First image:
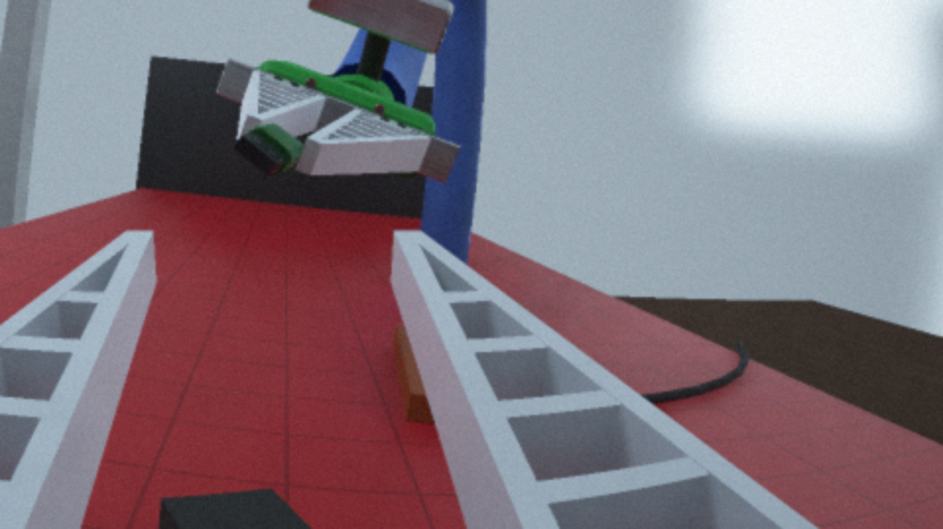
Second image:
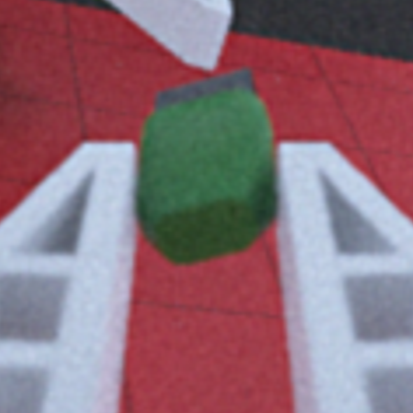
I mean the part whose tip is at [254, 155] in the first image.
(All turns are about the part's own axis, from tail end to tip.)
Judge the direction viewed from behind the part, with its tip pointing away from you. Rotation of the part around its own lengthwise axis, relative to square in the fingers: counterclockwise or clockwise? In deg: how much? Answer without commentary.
counterclockwise, 16.3 degrees

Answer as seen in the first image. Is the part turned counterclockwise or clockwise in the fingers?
clockwise
